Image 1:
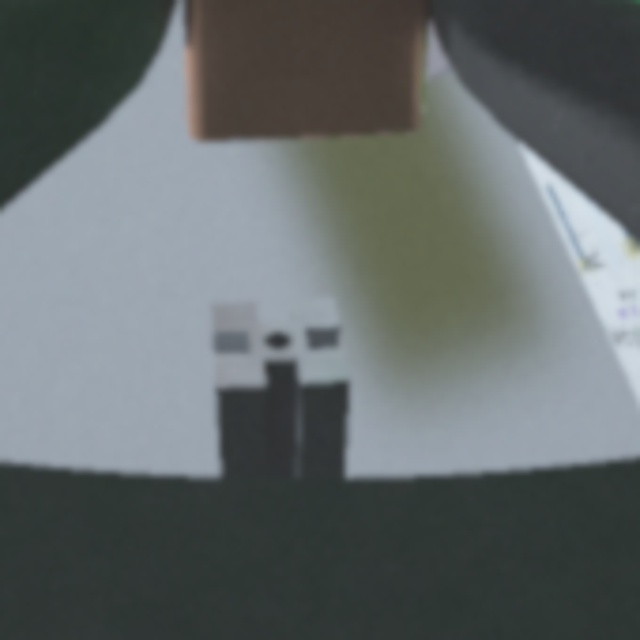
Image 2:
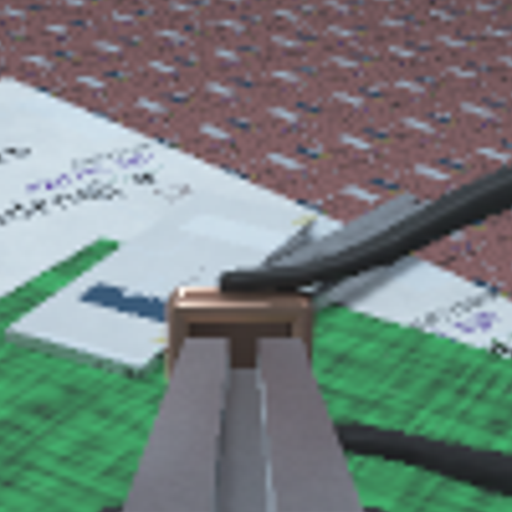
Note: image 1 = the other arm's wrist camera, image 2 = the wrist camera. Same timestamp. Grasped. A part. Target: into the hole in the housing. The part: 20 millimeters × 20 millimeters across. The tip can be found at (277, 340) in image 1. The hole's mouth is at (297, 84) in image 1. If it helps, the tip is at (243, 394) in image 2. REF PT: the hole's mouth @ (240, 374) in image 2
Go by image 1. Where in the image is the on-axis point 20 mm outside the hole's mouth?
(296, 204)
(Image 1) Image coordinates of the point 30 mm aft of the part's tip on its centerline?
(278, 462)
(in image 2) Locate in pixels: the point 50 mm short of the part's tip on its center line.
(243, 448)
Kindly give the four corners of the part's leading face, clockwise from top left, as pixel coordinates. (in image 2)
(185, 337), (301, 337), (300, 450), (186, 450)
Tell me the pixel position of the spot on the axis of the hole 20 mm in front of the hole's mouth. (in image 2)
(240, 388)
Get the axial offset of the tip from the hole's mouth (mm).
46.1 mm
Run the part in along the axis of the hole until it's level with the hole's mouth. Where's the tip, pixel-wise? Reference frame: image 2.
(243, 361)
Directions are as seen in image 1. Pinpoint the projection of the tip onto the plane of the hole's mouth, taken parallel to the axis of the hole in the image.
(277, 87)
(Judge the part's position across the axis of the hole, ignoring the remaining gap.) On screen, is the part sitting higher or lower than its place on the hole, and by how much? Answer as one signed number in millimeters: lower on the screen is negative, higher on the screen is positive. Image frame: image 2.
+2.7 mm
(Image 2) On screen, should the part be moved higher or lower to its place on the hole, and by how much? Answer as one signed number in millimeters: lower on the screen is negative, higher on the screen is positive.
-2.7 mm
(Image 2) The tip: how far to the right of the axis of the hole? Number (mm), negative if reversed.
0.6
